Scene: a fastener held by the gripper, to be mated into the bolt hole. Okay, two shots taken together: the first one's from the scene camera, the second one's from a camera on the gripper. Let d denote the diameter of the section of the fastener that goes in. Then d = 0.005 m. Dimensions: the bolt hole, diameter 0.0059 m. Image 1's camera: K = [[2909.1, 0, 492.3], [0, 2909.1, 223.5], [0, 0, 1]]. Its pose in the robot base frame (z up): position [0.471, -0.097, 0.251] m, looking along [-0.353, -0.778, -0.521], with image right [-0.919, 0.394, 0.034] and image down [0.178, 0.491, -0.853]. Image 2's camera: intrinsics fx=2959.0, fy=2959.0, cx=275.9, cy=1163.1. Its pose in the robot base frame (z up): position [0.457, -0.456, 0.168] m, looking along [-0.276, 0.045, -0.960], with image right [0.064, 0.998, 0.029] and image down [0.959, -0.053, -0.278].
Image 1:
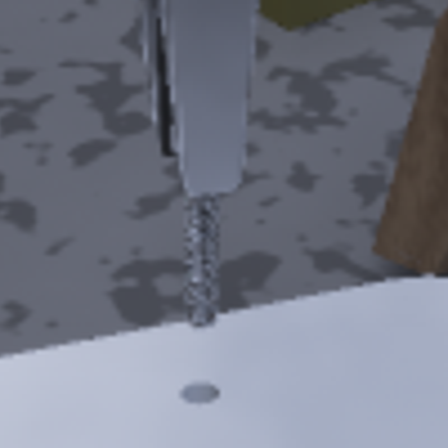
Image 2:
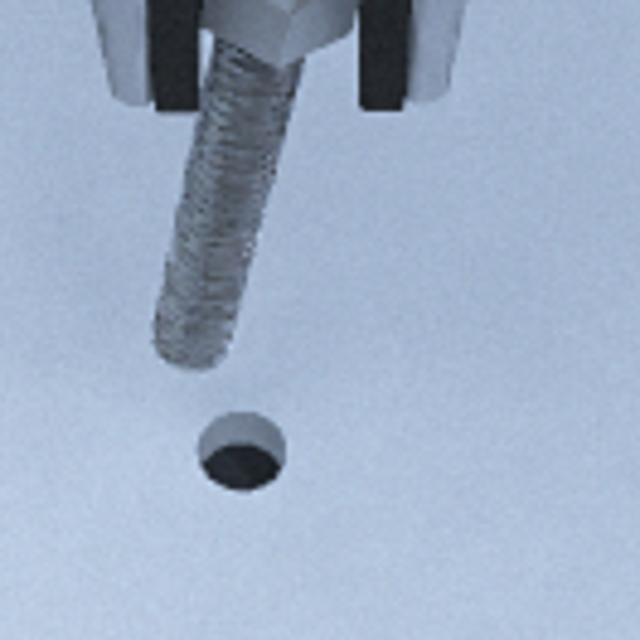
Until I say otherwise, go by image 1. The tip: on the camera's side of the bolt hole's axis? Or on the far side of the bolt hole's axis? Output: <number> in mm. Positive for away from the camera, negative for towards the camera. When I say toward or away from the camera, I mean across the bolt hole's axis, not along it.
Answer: 3.6

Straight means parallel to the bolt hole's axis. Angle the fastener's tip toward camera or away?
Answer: toward

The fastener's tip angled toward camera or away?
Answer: away
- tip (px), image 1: [201, 319]
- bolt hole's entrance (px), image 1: [200, 393]
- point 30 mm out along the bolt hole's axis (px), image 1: [196, 225]
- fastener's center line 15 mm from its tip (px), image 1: [201, 242]
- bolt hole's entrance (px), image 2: [242, 451]
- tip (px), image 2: [190, 340]
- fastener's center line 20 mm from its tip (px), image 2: [236, 146]
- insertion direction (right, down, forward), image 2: [-0.03, 0.28, 0.96]
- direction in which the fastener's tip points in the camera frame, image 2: [-0.15, 0.27, 0.95]
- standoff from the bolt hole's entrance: 11.1 mm
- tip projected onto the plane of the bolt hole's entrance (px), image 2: [190, 433]
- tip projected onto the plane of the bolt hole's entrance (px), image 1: [202, 379]

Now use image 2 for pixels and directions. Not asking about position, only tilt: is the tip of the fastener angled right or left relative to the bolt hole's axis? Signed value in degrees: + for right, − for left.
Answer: -7

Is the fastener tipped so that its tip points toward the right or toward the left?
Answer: Its tip points toward the left.
